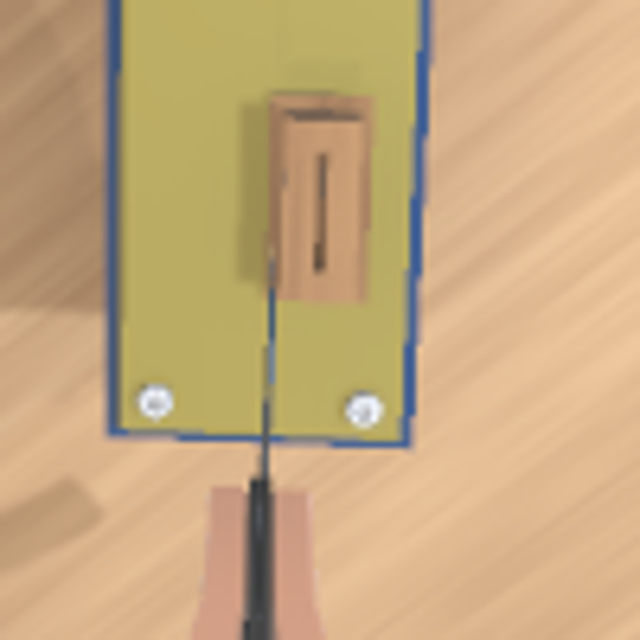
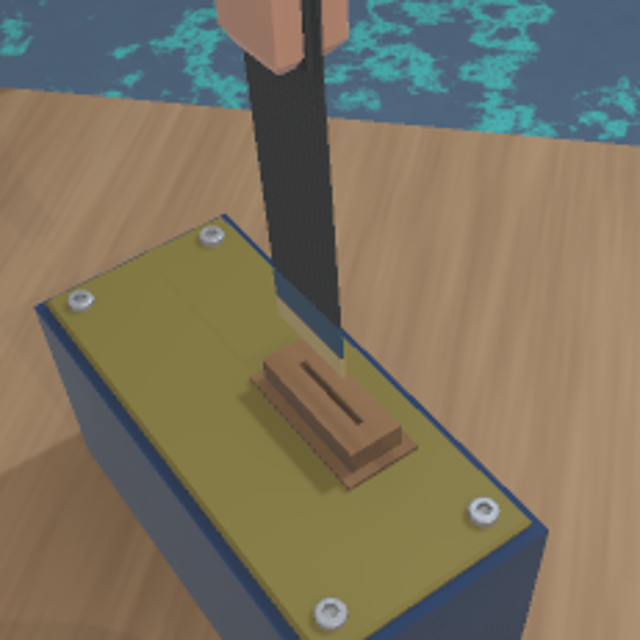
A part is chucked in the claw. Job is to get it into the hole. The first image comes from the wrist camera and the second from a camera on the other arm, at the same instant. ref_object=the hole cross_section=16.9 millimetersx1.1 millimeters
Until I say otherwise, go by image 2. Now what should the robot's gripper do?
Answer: Shift the part 2 mm right and 8 mm away from the camera. Then slide it straight in.
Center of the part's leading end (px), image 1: (273, 309)
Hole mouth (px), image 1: (320, 212)
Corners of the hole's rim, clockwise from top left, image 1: (318, 153), (326, 153), (322, 271), (314, 271)
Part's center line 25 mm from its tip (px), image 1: (268, 404)
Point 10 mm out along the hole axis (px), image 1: (322, 240)
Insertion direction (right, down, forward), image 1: [0.06, -0.19, 0.98]
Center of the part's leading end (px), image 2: (311, 344)
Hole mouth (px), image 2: (329, 391)
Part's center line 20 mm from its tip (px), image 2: (300, 242)
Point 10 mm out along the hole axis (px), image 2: (327, 351)
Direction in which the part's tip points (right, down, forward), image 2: [0.08, 0.61, 0.79]
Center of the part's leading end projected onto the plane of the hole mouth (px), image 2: (317, 428)
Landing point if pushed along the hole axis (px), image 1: (273, 247)
